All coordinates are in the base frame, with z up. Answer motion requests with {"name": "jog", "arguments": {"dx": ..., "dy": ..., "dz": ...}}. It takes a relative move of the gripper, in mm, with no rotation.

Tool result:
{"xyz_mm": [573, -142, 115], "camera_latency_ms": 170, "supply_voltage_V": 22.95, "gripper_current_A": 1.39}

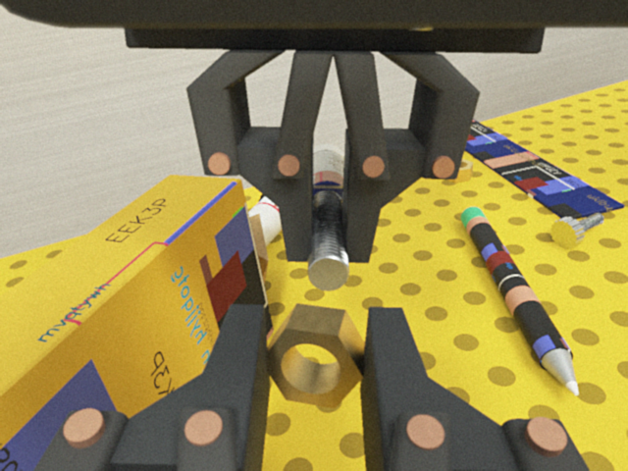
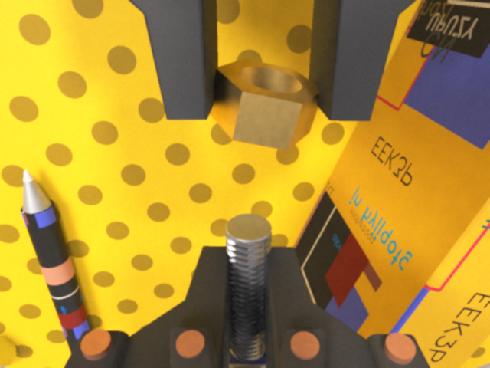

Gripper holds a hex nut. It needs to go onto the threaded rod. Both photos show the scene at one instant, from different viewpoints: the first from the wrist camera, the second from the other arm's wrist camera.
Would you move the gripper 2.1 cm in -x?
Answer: {"name": "jog", "arguments": {"dx": -21, "dy": 0, "dz": 0}}
